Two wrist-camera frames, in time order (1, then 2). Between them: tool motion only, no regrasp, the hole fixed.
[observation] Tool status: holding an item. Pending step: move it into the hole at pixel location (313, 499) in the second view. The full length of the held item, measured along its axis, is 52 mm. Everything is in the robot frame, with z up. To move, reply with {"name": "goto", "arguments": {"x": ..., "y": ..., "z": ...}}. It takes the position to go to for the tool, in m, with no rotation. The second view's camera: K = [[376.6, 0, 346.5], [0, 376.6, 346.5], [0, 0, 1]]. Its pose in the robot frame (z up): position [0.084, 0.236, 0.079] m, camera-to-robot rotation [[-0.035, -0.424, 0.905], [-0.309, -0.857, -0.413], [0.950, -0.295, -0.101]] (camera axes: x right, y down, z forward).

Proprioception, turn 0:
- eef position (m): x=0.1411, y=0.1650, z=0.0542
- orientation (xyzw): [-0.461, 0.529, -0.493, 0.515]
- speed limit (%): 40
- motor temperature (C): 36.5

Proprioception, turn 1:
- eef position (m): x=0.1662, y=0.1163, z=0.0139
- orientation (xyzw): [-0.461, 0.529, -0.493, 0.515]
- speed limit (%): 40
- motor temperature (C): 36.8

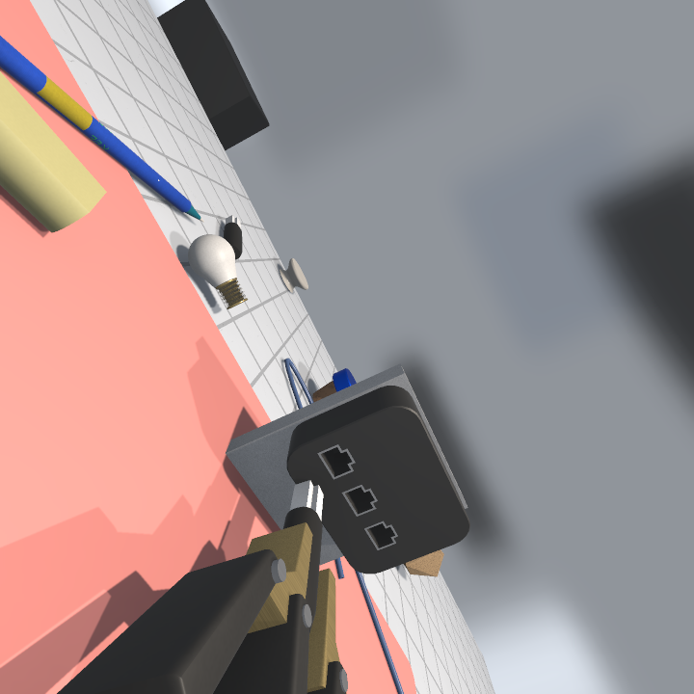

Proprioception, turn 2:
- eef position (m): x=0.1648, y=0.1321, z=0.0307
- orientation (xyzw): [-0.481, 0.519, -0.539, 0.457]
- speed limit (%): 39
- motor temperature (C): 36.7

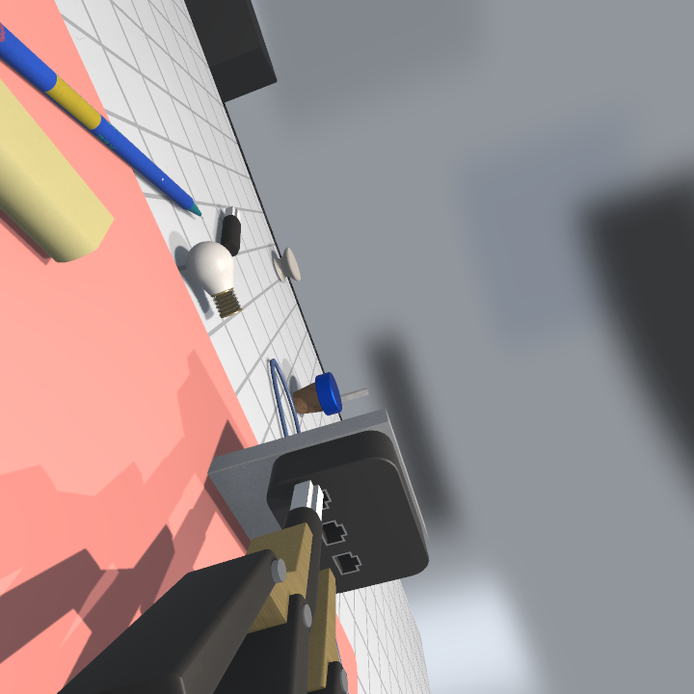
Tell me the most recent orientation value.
[-0.481, 0.519, -0.539, 0.457]
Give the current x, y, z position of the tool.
x=0.1648, y=0.1321, z=0.0307
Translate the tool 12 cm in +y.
{"name": "goto", "arguments": {"x": 0.1648, "y": 0.2521, "z": 0.0307}}
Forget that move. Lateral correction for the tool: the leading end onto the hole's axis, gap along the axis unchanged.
{"name": "goto", "arguments": {"x": 0.1648, "y": 0.1263, "z": 0.0307}}
